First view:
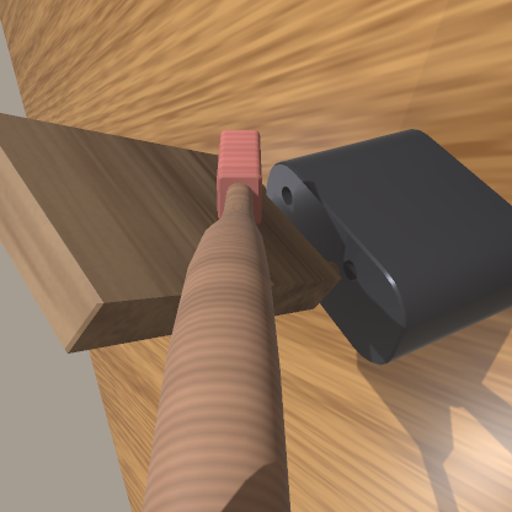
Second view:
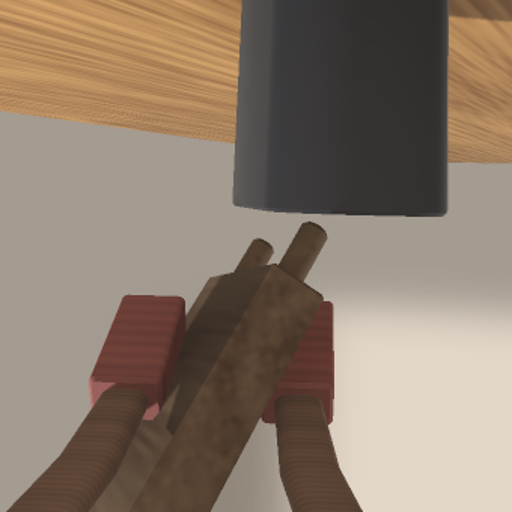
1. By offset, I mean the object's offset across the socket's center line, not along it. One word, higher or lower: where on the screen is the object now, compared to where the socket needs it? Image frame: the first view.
higher
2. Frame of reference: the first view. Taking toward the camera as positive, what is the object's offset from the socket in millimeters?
-1.5 mm
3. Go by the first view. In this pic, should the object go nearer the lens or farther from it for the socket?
Nearer
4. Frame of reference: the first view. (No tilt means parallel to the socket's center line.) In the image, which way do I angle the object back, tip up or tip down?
Tip up
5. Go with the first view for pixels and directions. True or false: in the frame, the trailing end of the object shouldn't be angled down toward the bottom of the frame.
False
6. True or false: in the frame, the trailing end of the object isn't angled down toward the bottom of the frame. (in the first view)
True
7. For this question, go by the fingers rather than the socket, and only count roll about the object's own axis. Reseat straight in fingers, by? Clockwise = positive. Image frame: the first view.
-24°
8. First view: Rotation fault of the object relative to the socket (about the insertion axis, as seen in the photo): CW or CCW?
CW
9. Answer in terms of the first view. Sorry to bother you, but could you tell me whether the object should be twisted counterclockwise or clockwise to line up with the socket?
Counterclockwise
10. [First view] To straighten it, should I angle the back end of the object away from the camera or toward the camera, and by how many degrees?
Away from the camera, 32 degrees
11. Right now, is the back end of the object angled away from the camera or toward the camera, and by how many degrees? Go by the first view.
Toward the camera, 32 degrees
